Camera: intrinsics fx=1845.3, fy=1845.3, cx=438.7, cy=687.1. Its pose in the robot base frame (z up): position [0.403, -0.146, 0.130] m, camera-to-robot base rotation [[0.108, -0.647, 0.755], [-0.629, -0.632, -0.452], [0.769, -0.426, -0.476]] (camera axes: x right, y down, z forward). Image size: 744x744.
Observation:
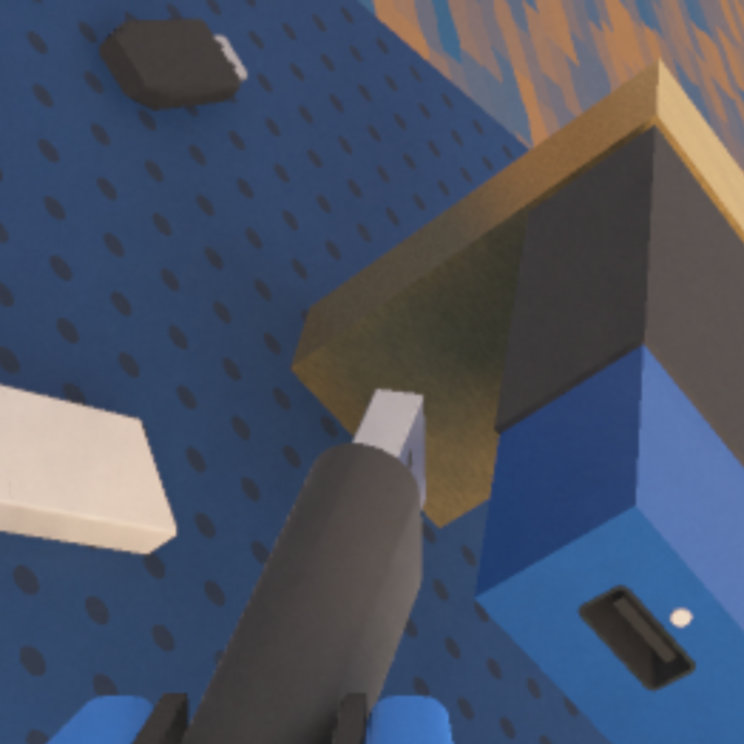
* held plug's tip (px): [401, 444]
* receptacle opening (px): [637, 639]
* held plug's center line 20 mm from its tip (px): [344, 581]
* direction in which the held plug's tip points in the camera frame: [0.23, -0.67, 0.70]
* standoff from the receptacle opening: 7 mm
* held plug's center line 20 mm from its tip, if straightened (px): [372, 574]
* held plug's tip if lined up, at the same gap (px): [635, 684]
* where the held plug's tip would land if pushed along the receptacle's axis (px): [410, 403]
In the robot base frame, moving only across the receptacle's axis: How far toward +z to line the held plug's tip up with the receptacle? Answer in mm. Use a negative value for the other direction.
1
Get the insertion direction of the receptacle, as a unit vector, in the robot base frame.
[1.00, 0.00, 0.00]
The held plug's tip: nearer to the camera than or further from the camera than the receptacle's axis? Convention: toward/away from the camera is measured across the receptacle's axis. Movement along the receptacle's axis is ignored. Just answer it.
nearer
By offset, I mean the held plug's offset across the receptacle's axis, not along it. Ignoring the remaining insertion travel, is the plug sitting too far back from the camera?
No.
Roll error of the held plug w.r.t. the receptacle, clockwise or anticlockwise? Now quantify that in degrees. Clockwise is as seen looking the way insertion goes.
39° clockwise
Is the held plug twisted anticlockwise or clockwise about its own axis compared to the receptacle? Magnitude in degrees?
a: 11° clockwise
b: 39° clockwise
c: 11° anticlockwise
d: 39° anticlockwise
b
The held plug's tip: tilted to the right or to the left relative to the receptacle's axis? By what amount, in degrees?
7° right
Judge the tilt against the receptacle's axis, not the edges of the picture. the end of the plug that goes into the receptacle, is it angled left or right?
right
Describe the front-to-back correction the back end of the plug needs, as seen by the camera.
Leaning toward the camera
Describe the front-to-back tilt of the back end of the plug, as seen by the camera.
Leaning away from the camera
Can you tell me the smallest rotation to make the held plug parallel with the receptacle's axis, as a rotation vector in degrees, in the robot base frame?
[0, 7, 2]
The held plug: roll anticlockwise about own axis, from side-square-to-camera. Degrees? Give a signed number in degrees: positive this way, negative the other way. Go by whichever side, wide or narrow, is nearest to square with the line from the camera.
20
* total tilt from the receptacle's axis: 8°
